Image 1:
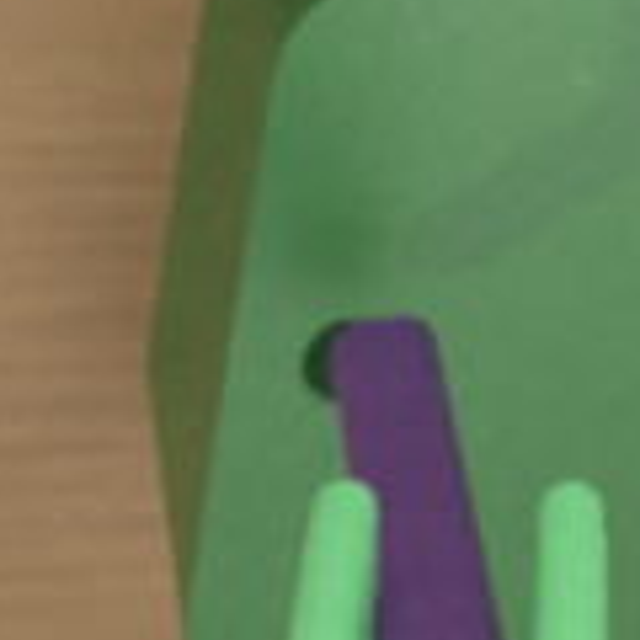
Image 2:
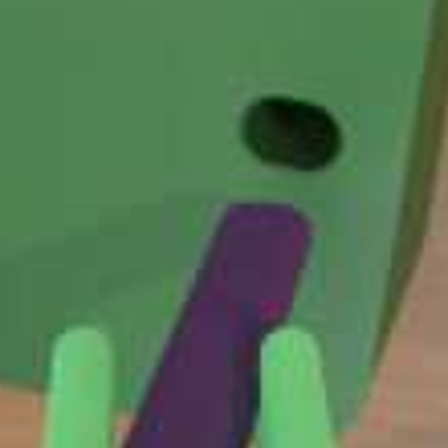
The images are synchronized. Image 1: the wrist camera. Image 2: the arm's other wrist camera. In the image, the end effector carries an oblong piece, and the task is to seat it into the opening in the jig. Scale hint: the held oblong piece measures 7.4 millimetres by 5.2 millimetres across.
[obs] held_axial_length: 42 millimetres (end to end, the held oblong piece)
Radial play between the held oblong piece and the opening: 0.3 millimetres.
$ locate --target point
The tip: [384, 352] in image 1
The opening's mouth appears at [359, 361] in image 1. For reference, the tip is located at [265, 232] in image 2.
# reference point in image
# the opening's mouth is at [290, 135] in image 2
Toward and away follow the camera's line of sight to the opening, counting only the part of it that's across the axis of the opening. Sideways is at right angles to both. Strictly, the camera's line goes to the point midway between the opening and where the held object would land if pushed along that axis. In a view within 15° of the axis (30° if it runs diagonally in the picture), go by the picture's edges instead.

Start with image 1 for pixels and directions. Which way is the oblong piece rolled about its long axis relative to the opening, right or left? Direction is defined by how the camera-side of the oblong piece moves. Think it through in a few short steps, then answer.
Across its tip, its midline runs from [331, 357] to [436, 347]
Matched to the opening, that would run from [332, 351] to [436, 353]
So it's rolled about 7° left
=> left
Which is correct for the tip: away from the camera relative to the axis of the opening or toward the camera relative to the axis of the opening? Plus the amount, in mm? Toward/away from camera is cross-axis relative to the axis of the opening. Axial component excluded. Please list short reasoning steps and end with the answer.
Image 1: tip at [384, 352], opening at [359, 361]
Image 2: tip at [265, 232], opening at [290, 135]
Let g be the gap along the axis, d the offset away from image 1's camera, and s the offset to the right in image 1
s ≈ 1.8 mm
In image 1 it looks 0.1 mm out along the axis: 0.55 g + 0.84 d - 0.01 s = 0.1
In image 2 it looks 7.3 mm out along the axis: 0.38 g - 0.64 d + 0.66 s = 7.3
Solving: g = 7.8 mm, d = -4.9 mm
=> toward, 4.9 mm
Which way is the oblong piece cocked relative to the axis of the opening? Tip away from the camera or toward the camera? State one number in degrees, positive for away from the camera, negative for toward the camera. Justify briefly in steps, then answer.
Tip at [384, 352]
20 mm back along its center line: [419, 541]
If it were straight, that would be at [442, 543]
The difference has a component of 10.6 px toward the camera
At about 15.03 px/mm, that's 10.6 / 15.03 = 0.7 mm
Its rear end leans asin(0.7 / 20) = 2° that way, so its tip points away from the camera
=> 2
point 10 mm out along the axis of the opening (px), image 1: [384, 448]
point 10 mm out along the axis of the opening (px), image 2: [263, 178]
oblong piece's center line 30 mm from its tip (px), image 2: [196, 417]
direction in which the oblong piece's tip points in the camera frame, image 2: [0.19, -0.26, 0.94]
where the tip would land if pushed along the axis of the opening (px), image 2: [286, 196]
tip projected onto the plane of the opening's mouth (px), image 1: [365, 289]
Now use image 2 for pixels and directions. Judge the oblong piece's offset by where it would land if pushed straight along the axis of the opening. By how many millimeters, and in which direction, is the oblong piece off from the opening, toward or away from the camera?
4.8 mm away from the camera
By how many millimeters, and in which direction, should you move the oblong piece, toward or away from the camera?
4.8 mm toward the camera
